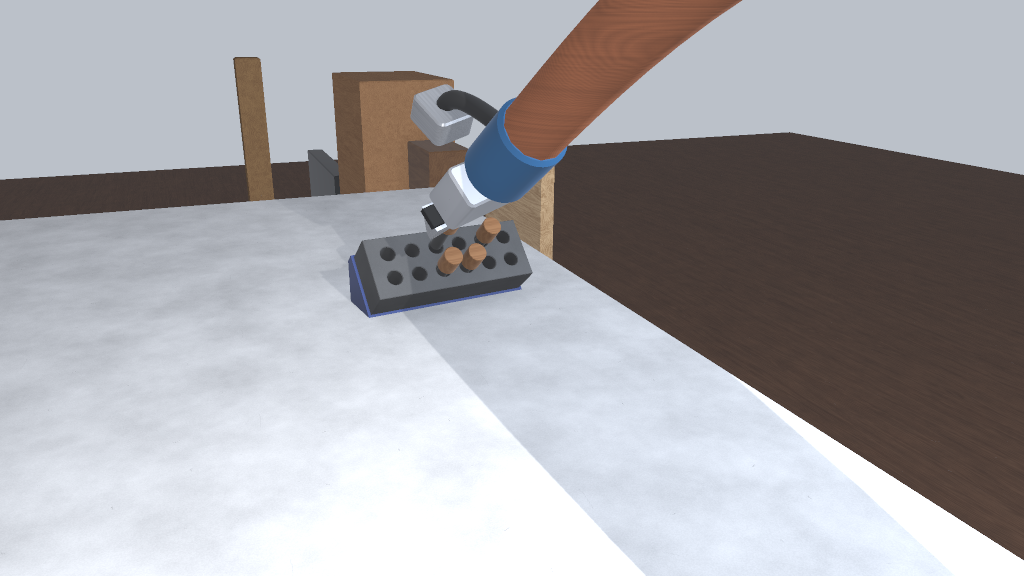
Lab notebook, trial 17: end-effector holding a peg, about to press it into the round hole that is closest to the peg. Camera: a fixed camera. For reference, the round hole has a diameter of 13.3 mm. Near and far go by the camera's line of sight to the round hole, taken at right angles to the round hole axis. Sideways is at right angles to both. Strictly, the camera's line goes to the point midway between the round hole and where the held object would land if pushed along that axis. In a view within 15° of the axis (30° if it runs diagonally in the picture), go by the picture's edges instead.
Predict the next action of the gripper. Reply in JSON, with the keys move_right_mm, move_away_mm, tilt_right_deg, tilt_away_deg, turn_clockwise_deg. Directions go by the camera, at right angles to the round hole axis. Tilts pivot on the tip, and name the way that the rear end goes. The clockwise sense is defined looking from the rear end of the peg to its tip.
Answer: {"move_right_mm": 1.1, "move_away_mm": 1.0, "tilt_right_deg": 0, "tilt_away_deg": 0, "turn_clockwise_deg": 0}
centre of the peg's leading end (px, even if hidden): (435, 245)
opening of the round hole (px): (435, 246)
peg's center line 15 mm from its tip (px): (440, 237)
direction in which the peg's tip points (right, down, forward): [-0.38, 0.40, 0.83]
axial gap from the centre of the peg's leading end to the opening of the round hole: 2.9 mm
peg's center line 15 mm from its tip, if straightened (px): (440, 237)
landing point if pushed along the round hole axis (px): (434, 246)
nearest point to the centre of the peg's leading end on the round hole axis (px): (436, 245)
